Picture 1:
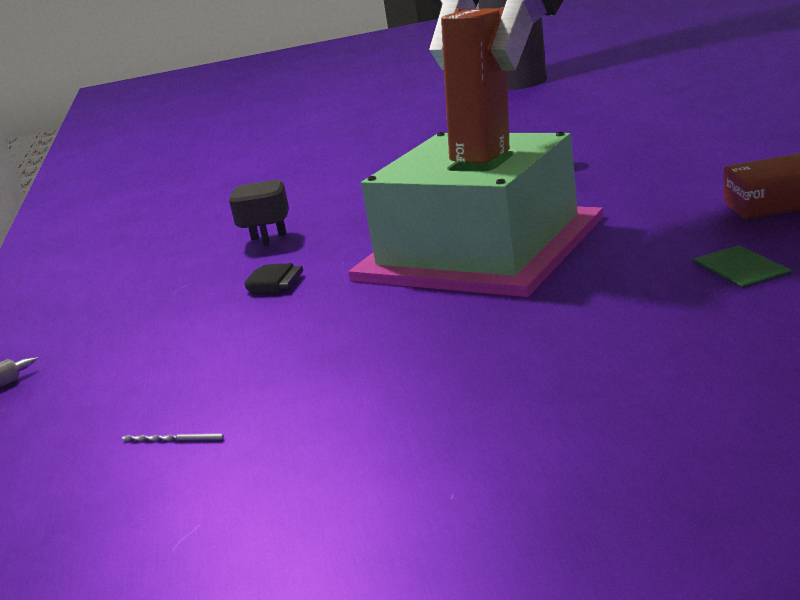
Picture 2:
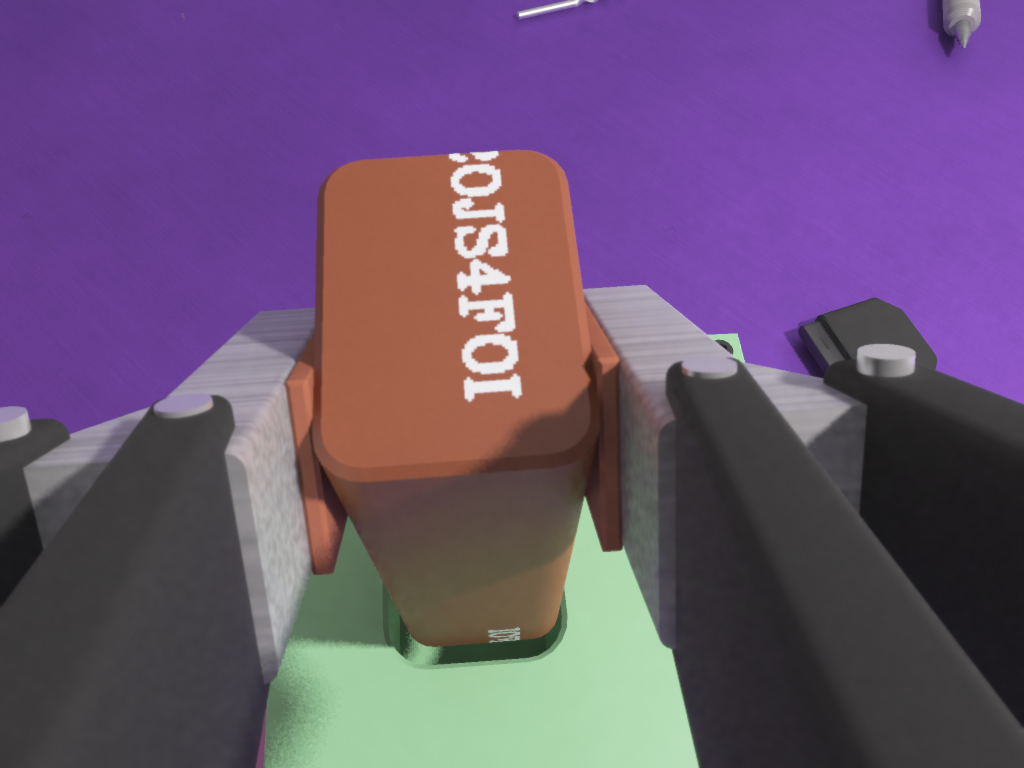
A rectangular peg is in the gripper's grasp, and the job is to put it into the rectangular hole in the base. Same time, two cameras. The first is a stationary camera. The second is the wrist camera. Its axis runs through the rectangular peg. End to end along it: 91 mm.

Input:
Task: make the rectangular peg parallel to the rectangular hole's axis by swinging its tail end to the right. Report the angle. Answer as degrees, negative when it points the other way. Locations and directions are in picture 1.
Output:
-4
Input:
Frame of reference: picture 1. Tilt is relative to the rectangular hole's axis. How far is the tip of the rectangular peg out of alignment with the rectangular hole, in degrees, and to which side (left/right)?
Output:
4 degrees, left
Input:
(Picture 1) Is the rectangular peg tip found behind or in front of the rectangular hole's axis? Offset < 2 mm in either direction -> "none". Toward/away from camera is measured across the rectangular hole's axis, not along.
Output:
none
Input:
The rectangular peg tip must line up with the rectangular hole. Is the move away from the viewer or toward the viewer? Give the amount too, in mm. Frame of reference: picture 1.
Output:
toward, 0.4 mm
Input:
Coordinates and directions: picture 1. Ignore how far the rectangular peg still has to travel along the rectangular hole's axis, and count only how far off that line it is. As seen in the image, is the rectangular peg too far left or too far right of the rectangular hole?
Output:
Too far left
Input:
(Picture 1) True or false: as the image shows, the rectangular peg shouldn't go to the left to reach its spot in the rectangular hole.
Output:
True
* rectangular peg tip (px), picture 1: [479, 155]
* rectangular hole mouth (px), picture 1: [482, 159]
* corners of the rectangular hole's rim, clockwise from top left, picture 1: [444, 170], [474, 149], [519, 149], [490, 171]
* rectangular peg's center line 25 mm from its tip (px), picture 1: [478, 117]
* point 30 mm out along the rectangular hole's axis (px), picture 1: [476, 115]
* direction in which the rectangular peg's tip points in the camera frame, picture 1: [0.08, 0.93, 0.37]
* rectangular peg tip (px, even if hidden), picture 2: [477, 540]
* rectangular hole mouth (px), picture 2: [471, 547]
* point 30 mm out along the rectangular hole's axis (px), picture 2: [471, 484]
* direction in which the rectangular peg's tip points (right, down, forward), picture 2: [0.00, 0.45, 0.89]
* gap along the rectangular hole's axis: 3.3 mm
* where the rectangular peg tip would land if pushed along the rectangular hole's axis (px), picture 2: [477, 545]
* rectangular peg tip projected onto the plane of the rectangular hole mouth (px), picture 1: [480, 159]
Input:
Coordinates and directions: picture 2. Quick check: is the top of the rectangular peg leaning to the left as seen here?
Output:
Yes.
